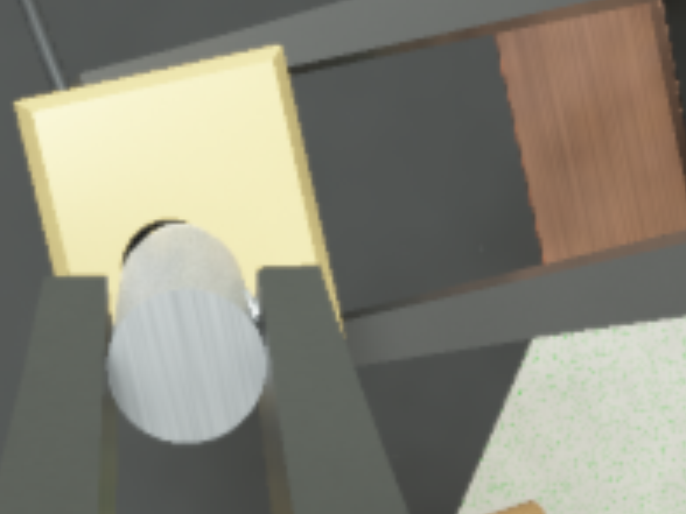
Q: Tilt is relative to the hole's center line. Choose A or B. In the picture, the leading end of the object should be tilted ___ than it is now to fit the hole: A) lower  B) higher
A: A
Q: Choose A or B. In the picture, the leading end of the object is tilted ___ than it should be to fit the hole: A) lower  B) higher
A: B
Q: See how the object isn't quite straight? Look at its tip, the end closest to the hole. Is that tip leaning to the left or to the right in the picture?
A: Right
